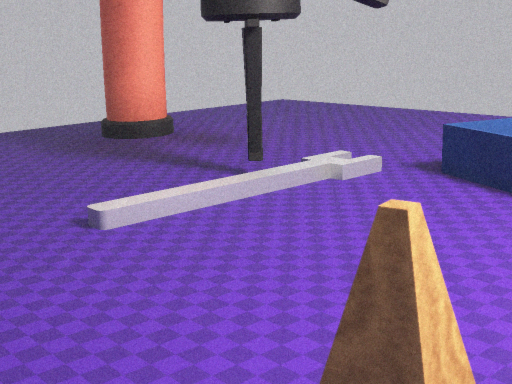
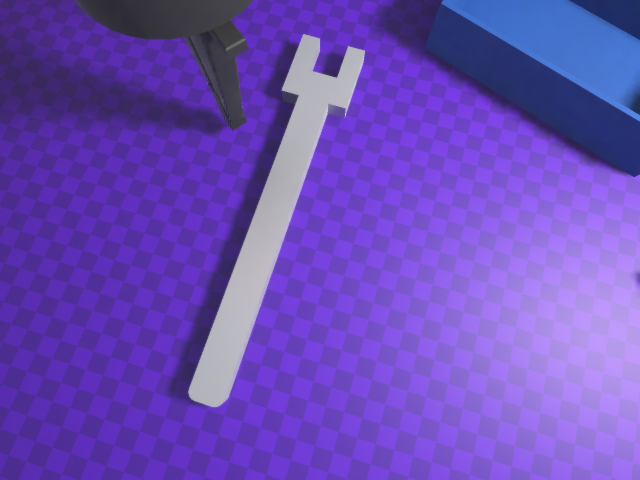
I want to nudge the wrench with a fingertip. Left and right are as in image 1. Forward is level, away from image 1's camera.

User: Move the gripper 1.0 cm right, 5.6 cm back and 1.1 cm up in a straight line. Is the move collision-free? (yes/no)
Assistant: yes
